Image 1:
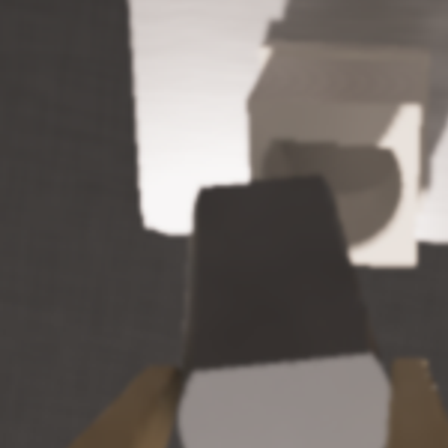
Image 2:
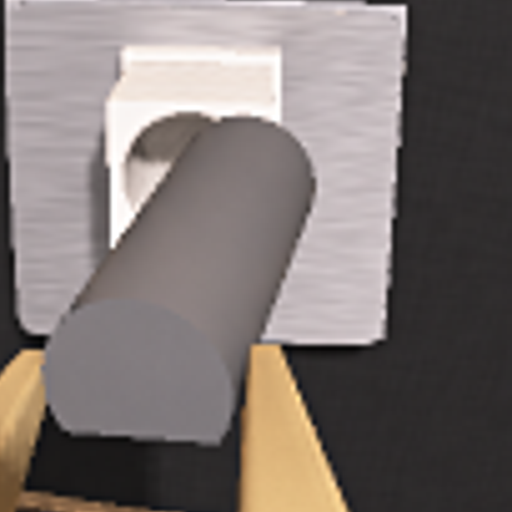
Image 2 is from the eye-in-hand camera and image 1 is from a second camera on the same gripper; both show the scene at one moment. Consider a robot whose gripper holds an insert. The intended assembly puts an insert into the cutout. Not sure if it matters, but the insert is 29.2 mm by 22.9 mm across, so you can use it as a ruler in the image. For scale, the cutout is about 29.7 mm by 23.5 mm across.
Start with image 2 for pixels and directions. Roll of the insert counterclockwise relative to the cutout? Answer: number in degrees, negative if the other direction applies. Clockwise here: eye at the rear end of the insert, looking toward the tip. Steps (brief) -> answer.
Across its tip, its midline runs from (179, 180) to (315, 184)
Matched to the cutout, that would run from (178, 176) to (315, 188)
So it's rolled about 4° counterclockwise
=> 4
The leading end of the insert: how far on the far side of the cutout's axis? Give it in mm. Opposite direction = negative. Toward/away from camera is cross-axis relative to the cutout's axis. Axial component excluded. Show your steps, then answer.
Image 2: tip at (246, 182), cutout at (188, 181)
Image 1: tip at (264, 218), cutout at (332, 184)
Let g be the gap along the axis, d the offset away from image 2's camera, and s the offset to the right in image 2
s ≈ 12.2 mm
In image 2 it looks -2.6 mm out along the axis: 0.34 g + 0.94 d - 0.07 s = -2.6
In image 1 it looks 9.7 mm out along the axis: 0.34 g - 0.94 d + 0.06 s = 9.7
Solving: g = 10.6 mm, d = -5.7 mm
=> -5.7
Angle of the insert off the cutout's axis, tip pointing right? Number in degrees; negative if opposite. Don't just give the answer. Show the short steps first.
Tip at (246, 182)
50 mm back along its center line: (189, 287)
If it were straight, that would be at (237, 282)
The difference has a component of 46.1 px left
At about 5.89 px/mm, that's 46.1 / 5.89 = 7.8 mm
Its rear end leans asin(7.8 / 50) = 9° that way, so its tip points right
=> 9
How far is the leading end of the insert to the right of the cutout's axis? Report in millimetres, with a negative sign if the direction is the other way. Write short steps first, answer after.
Tip at (246, 182), cutout at (188, 181)
Gap along the axis ≈ 10.5 mm
Pushed straight in, it lands at (247, 165)
Its miss has a component of 55.7 px right
Scale that way ≈ 4.59 px/mm
Offset = 55.7 / 4.59 = 12.1 mm
=> 12.1
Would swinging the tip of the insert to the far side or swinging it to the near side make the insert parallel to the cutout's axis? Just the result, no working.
Far side
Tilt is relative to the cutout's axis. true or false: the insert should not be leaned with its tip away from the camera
false
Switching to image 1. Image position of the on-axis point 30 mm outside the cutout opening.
(320, 238)
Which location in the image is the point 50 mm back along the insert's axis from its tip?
(276, 319)
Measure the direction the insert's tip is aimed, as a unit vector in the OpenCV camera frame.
[-0.20, -0.37, 0.91]
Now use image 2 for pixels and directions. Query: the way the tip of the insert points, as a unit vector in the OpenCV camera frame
[0.13, -0.41, 0.90]
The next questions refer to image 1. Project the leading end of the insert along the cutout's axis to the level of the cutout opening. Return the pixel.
(270, 200)
